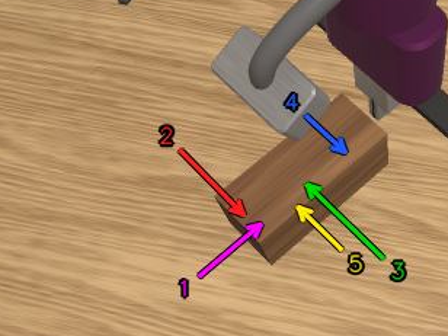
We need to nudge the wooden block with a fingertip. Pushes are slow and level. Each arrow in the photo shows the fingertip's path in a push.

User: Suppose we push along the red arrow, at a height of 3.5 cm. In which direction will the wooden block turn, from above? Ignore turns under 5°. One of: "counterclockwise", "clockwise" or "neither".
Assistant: counterclockwise
